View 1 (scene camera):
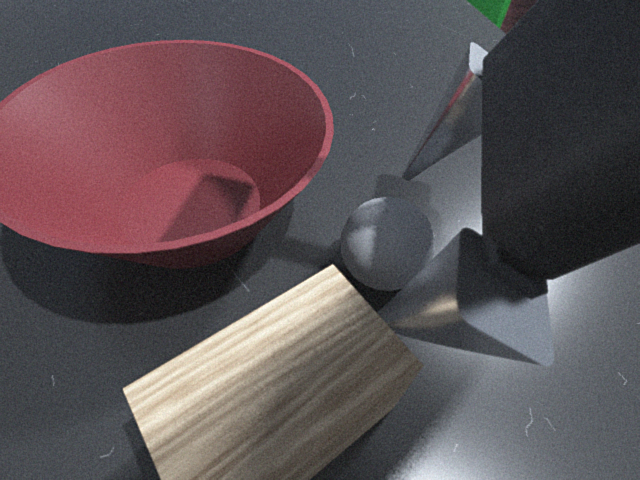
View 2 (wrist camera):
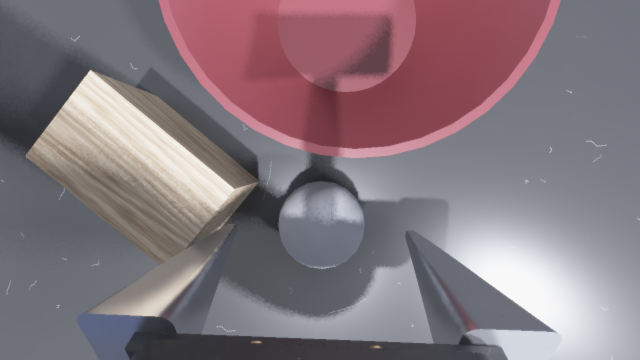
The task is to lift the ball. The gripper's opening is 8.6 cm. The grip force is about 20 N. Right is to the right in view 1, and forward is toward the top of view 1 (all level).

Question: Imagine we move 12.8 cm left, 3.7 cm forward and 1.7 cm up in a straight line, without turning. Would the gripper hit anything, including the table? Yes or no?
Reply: Yes
